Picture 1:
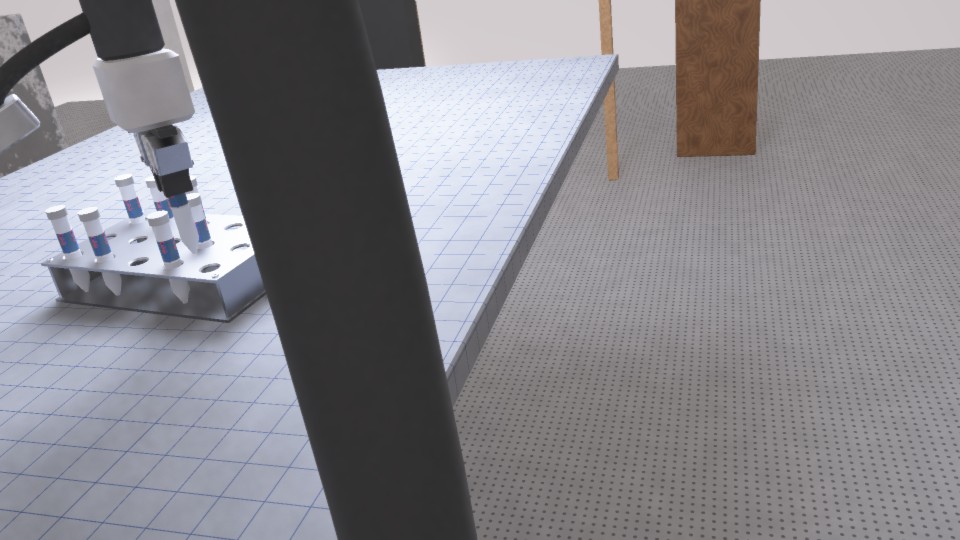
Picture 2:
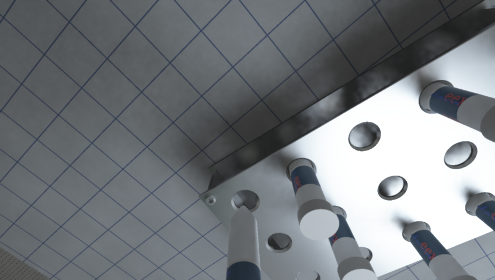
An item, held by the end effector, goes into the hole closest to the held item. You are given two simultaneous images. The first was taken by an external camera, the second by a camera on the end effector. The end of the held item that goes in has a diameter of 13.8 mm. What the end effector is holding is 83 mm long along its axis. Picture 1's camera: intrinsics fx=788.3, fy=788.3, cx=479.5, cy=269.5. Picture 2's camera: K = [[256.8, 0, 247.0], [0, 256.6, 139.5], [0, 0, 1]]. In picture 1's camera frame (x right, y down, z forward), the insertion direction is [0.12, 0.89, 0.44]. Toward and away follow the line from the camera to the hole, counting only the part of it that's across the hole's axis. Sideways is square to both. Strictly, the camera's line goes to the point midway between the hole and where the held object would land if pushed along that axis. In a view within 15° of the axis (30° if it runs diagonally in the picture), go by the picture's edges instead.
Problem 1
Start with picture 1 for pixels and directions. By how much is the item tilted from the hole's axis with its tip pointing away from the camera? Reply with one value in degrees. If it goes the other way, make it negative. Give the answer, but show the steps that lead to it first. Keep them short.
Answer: If it were straight, the item would be seen about 69° from end-on
It's seen about 72° from end-on
Its rear end leans 72 - 69 = 3° away from the camera, so its tip points toward the camera
Answer: -3

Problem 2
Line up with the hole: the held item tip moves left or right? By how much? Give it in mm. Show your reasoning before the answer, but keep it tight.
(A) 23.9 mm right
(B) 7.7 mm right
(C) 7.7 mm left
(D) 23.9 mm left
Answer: Tip at (194, 253), hole at (209, 267)
Gap along the axis ≈ 16.6 mm
Pushed straight in, it lands at (200, 271)
Its miss has a component of 9.9 px left
Scale that way ≈ 1.28 px/mm
Offset = 9.9 / 1.28 = 7.7 mm
Answer: B

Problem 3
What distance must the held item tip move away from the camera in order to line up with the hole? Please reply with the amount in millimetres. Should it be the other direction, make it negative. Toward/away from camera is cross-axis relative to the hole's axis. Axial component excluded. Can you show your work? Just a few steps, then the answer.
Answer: Picture 1: tip at (194, 253), hole at (209, 267)
Picture 2: tip at (243, 208), hole at (245, 201)
Let g be the gap along the axis, d the offset away from picture 1's camera, and s the offset to the right in picture 1
s ≈ -7.8 mm
In picture 1 it looks 14.7 mm out along the axis: 0.93 g + 0.37 d = 14.7
In picture 2 it looks -1.0 mm across the axis (right is positive): 0.99 d - 0.11 s = -1.0
Solving: g = 16.6 mm, d = -1.9 mm
Answer: 1.9
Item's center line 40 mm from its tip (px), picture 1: (180, 207)
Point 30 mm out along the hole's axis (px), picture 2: (243, 236)
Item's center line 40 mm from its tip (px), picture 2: (243, 269)
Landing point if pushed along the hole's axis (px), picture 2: (244, 191)
